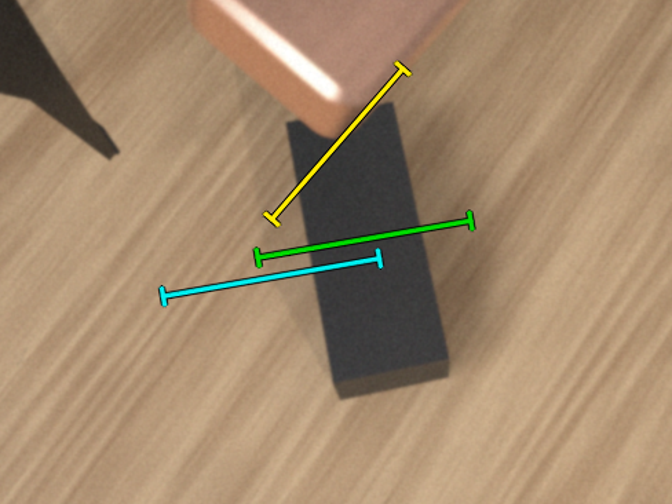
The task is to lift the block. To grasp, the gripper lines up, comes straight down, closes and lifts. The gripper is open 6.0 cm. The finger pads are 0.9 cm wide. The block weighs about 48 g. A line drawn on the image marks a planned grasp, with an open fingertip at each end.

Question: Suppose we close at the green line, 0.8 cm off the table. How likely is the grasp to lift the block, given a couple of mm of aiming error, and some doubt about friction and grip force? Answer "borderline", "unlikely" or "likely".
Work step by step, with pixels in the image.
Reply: Open fingertips: [257, 257] and [470, 220]
Way in: clear.
The fingers overlap it by 1.5 cm from their tips.
Width at the pads: 3.0 cm
Once gripped, the pads press on it head-on.
Weight: about 48 g
Center of mass: [366, 249], 0.4 cm horizontally from the middle of where it's gripped
The pads can hold that.
Answer: likely
